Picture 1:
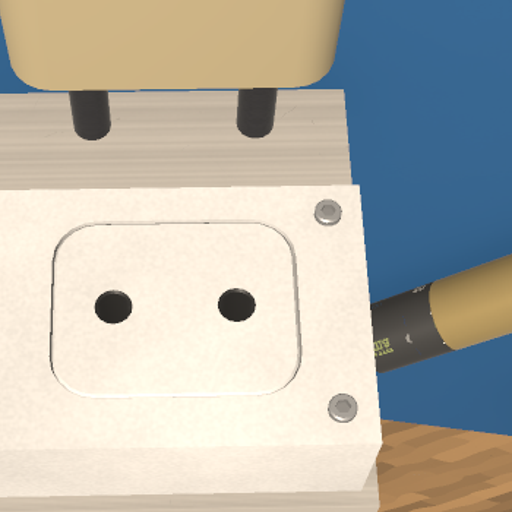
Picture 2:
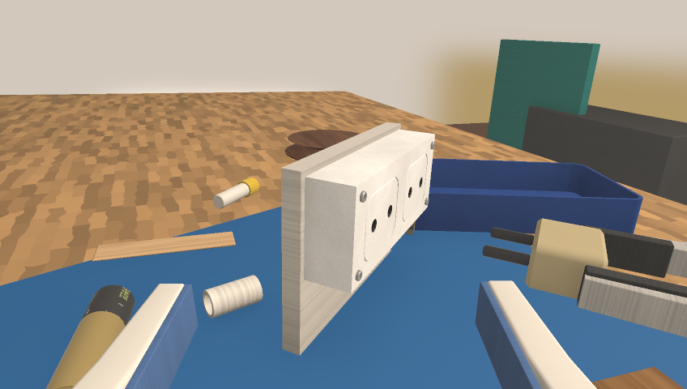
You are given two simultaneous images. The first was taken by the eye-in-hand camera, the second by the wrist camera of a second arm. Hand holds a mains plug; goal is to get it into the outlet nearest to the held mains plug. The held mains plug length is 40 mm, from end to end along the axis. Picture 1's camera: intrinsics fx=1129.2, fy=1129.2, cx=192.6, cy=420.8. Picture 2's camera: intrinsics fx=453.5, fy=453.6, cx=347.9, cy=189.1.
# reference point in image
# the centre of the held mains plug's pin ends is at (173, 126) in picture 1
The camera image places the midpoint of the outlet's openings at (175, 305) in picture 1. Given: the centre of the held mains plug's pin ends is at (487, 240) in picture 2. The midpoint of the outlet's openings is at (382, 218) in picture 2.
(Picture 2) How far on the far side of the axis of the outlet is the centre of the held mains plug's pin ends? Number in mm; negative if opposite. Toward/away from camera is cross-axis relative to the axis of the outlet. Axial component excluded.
-0.3

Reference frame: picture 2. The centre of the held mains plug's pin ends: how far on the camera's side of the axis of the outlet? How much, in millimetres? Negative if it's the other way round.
0.3

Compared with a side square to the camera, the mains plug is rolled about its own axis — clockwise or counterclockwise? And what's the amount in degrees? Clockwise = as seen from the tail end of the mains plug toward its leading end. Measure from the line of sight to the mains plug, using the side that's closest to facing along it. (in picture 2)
counterclockwise, 24 degrees

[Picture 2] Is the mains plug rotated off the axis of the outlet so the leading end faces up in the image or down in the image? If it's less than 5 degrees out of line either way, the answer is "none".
none

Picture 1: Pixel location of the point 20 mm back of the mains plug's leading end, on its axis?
(171, 4)

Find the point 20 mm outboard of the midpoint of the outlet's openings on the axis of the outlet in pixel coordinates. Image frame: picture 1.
(173, 237)

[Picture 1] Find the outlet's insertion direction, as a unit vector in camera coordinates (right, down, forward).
[0.00, 0.38, 0.93]

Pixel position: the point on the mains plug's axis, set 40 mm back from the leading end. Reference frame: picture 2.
(600, 264)

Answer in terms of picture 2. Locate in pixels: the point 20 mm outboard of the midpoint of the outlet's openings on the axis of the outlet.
(426, 227)

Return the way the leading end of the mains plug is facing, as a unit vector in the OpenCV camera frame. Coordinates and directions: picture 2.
[-0.90, -0.18, 0.39]

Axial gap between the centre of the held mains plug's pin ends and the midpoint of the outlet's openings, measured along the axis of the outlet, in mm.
44.9 mm

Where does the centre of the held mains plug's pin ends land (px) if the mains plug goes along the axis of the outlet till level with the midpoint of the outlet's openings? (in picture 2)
(382, 218)

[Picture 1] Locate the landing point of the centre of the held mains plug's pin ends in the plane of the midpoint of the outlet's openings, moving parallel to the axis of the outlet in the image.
(177, 306)
